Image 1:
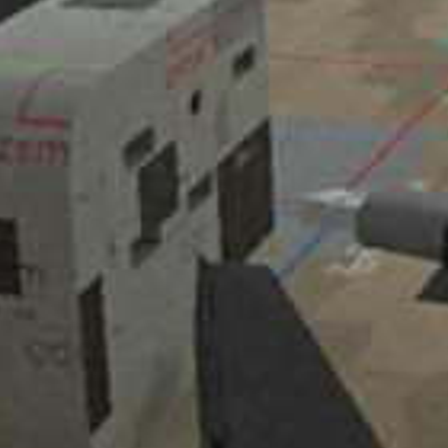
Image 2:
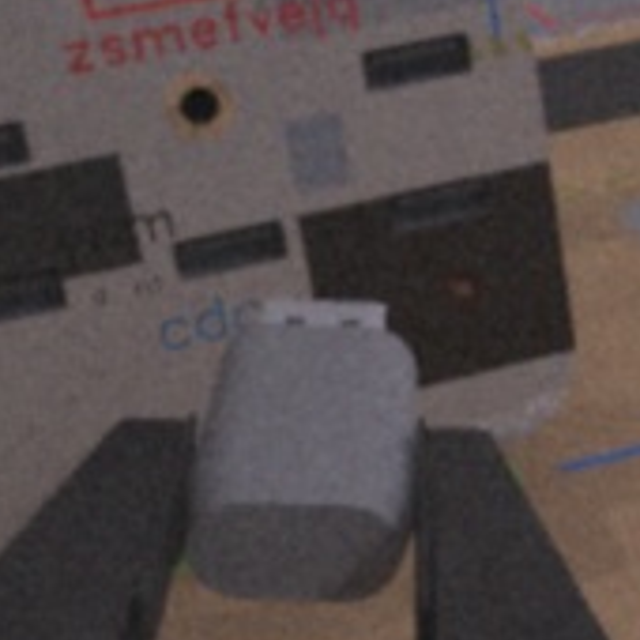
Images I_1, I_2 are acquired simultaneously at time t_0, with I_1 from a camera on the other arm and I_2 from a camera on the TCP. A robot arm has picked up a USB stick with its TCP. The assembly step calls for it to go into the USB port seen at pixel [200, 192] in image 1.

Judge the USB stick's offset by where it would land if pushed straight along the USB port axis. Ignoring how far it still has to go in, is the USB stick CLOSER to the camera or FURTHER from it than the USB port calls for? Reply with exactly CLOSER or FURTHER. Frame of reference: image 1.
FURTHER

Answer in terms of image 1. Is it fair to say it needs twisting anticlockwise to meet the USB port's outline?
Yes

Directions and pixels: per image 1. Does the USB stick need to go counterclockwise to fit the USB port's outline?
Yes

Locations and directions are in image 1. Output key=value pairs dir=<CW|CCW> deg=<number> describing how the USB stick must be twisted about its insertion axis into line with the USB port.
dir=CCW deg=12

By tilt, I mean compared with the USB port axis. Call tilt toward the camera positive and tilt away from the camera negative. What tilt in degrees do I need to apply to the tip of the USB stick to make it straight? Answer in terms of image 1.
+11°

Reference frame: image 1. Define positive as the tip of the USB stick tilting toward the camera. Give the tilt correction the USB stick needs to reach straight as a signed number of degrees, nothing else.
11

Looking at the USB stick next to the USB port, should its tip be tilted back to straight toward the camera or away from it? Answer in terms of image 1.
Its tip should be tilted back toward the camera.

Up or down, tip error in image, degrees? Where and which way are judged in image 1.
Up 5°

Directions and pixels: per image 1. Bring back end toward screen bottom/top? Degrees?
Toward screen top, 5°

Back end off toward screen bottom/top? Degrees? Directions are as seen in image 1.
Toward screen bottom, 5°
